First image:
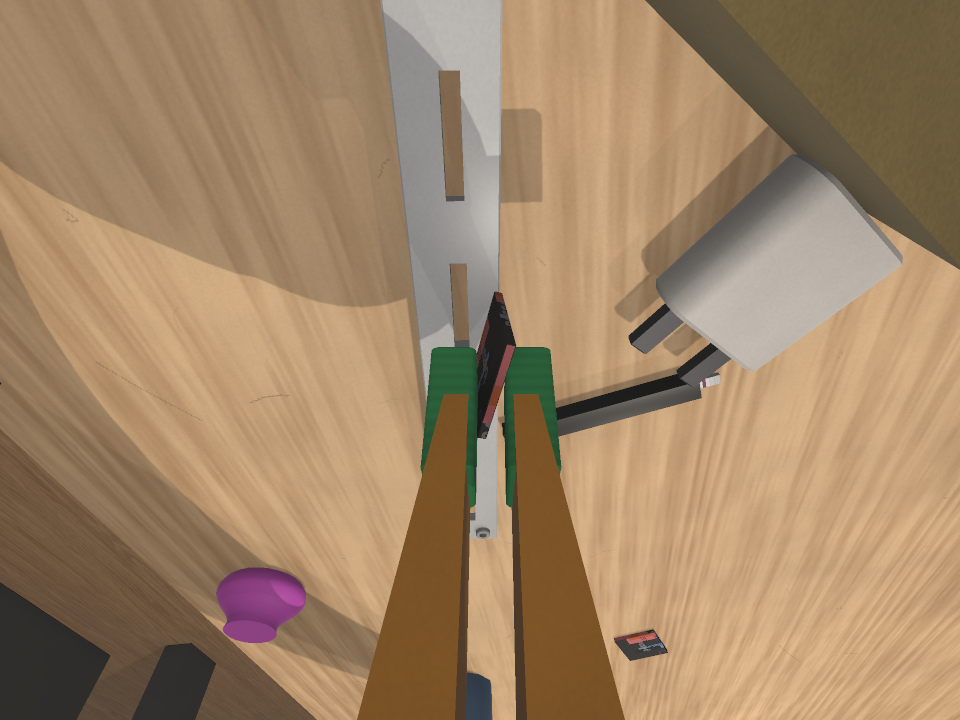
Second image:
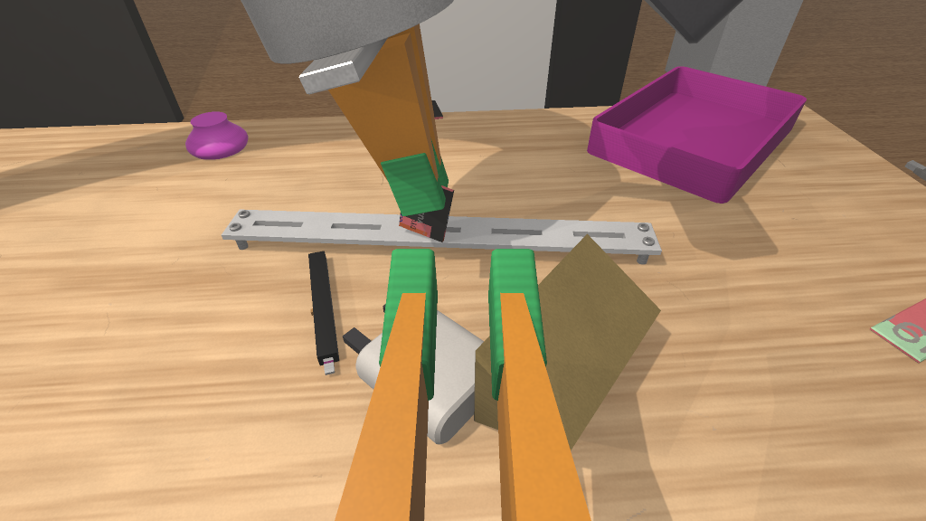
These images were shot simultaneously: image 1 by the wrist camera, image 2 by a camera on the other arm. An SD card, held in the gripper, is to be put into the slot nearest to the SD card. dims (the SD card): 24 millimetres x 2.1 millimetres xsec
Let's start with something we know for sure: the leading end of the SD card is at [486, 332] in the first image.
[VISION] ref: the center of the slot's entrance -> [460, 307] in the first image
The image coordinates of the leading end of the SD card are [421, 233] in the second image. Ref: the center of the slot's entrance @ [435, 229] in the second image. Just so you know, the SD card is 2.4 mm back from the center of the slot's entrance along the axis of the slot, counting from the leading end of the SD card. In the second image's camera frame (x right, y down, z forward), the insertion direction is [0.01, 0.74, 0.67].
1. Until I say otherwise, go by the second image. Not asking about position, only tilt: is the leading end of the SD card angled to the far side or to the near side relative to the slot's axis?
far side
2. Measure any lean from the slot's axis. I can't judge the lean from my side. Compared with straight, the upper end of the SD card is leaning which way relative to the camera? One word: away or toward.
toward
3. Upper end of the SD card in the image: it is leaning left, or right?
right
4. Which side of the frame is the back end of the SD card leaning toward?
Right
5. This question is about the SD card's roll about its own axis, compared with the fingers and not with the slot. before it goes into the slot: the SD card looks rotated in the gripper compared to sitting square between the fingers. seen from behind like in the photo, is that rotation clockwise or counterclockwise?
clockwise
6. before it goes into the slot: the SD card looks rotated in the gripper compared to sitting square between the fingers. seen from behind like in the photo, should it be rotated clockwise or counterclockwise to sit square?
counterclockwise
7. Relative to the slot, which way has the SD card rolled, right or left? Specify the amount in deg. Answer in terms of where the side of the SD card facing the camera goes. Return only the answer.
16° left
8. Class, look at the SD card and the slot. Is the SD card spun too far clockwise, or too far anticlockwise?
clockwise
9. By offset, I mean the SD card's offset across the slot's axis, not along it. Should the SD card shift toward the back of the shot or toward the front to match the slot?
Toward the back
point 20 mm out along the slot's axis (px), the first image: [458, 353]
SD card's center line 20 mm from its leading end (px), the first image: [491, 367]
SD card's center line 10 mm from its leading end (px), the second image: [423, 218]
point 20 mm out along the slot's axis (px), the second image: [433, 197]
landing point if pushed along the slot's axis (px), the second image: [421, 237]
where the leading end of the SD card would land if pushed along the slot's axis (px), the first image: [486, 327]
